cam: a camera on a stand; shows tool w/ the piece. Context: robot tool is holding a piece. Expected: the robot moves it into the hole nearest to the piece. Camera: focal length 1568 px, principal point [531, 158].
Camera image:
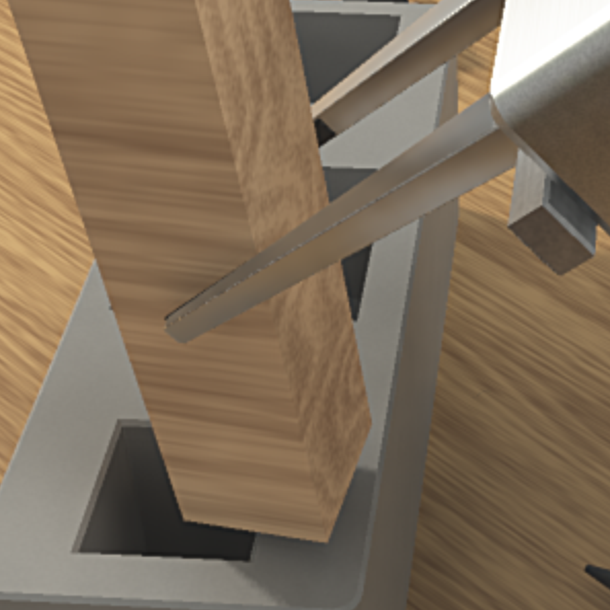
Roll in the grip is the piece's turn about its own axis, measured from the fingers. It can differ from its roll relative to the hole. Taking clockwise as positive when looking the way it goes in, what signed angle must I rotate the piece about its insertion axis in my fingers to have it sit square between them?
-8.5°

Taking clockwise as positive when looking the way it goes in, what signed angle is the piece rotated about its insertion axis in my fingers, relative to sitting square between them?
8.5°

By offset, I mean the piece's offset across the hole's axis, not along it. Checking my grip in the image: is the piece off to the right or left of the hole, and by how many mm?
Right, 18 mm

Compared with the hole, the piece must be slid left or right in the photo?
Left

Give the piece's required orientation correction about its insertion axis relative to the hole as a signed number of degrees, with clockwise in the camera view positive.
-10.0°

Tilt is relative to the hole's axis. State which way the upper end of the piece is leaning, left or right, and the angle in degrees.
Left, 5.3 degrees

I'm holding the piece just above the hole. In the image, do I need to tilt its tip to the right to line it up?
No

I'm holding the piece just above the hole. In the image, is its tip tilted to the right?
Yes

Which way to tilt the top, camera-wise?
Away from the camera.

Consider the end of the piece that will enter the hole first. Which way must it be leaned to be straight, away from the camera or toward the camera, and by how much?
Toward the camera, 3.0°

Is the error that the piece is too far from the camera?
No

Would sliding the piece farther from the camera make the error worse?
No
